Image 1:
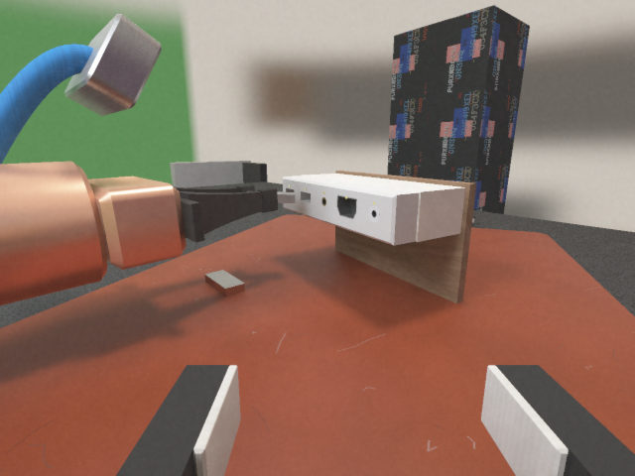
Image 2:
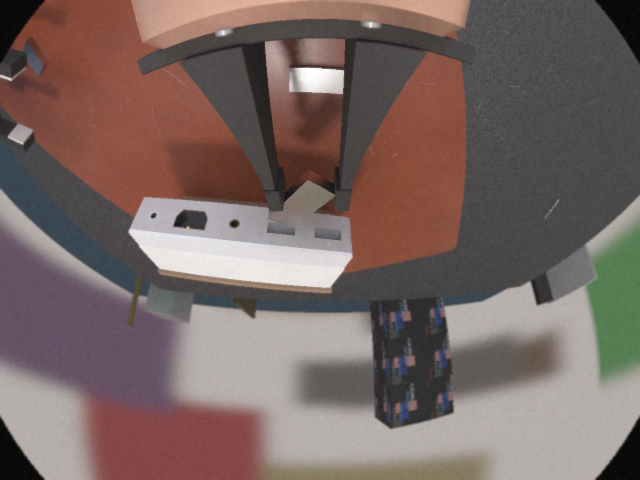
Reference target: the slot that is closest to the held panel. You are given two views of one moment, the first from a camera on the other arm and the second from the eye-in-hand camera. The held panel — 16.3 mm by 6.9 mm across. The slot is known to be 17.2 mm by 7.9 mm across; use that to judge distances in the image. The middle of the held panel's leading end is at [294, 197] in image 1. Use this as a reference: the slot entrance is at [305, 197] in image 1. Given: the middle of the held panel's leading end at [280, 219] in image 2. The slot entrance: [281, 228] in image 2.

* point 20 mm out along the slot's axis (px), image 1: [283, 198]
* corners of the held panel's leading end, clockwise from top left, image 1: [294, 192], [295, 194], [295, 203], [294, 200]
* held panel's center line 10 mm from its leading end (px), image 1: [282, 197]
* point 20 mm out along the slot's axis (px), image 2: [283, 208]
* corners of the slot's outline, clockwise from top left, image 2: [268, 221], [295, 224], [294, 235], [266, 232]
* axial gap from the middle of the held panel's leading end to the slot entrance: 11 mm
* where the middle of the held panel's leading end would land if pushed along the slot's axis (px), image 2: [279, 229]
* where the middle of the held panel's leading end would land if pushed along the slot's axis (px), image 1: [306, 196]
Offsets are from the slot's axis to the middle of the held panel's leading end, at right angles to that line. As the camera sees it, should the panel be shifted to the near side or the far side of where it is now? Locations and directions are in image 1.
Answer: the far side
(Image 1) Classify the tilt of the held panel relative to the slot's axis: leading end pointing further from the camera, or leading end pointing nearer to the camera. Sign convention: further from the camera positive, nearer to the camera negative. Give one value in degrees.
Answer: -25
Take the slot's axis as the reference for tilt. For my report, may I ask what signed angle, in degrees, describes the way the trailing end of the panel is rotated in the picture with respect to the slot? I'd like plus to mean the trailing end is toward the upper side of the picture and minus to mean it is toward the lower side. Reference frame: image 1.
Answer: +6°
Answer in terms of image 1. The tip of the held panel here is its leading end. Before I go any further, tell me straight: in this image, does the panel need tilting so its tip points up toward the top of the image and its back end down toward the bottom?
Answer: Yes
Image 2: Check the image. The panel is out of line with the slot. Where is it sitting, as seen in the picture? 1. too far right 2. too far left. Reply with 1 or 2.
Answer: 2
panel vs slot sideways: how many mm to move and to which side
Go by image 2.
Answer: 1 mm, right
